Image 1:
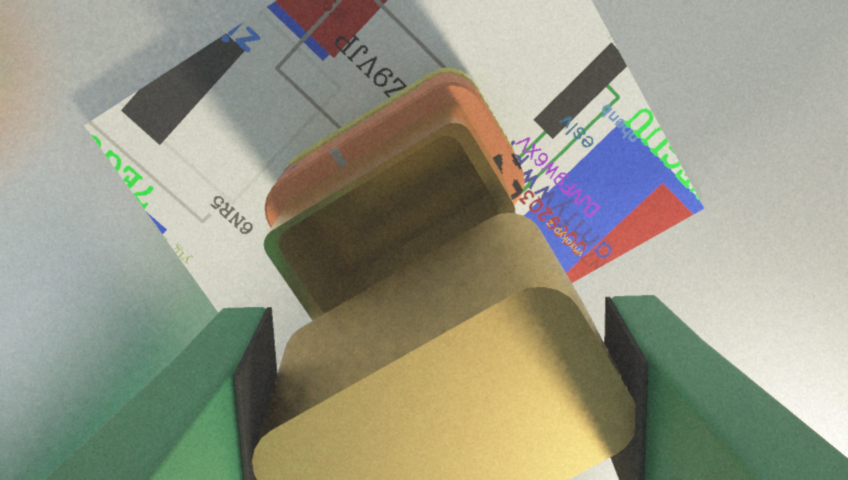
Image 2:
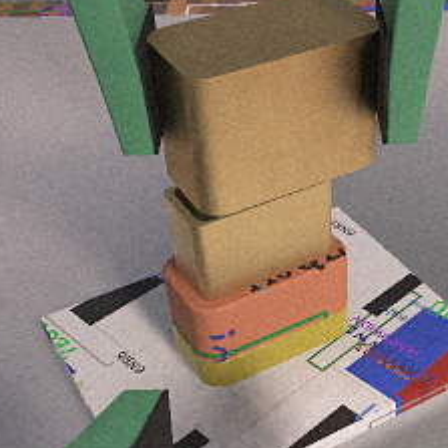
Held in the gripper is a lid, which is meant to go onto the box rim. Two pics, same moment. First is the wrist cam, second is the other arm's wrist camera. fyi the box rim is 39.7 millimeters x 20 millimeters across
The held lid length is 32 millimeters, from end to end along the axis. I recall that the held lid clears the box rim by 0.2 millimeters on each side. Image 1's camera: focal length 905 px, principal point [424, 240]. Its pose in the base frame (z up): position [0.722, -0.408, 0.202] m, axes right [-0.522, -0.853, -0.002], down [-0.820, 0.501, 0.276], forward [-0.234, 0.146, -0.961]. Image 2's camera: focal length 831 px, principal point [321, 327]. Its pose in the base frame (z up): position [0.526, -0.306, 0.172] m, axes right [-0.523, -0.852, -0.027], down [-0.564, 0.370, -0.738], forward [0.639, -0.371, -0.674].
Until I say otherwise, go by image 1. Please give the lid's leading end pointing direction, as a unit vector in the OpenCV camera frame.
[-0.02, -0.30, 0.95]

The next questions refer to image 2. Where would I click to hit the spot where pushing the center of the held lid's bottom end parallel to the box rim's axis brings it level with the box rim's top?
[276, 214]

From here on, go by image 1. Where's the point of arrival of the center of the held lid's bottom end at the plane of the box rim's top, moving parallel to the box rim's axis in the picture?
[435, 306]

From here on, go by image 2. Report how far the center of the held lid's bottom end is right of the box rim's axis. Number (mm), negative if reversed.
+6

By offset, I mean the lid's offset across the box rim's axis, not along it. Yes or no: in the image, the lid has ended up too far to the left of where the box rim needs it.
No

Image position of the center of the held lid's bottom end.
[272, 164]

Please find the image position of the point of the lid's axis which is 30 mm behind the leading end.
[265, 38]

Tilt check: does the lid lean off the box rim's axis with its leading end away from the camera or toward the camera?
away

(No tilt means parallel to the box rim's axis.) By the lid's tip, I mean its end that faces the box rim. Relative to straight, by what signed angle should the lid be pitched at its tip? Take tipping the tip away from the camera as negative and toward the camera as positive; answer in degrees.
+2°

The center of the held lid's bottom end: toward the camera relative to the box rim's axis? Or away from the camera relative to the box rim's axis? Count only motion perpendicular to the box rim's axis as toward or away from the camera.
toward

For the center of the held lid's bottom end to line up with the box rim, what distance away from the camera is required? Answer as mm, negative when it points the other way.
+14

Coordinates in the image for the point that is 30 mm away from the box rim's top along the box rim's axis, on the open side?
[236, 72]

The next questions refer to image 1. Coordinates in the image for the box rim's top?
[388, 229]

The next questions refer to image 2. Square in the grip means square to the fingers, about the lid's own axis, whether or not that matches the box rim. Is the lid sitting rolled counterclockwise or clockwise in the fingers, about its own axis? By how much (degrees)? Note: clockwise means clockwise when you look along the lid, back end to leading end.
counterclockwise, 29 degrees

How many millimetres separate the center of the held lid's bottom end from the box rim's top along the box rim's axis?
14 mm

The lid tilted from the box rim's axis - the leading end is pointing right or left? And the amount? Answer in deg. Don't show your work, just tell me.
left, 1 degree

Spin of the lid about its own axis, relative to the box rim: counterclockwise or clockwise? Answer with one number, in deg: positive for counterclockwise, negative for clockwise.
0

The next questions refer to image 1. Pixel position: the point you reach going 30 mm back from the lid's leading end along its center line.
[444, 435]

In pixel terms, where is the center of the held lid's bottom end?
[435, 337]

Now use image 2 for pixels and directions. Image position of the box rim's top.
[247, 184]

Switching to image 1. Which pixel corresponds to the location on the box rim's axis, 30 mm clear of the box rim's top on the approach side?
[380, 287]

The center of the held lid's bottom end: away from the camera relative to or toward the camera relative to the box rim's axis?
away

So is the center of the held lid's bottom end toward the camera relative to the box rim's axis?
no
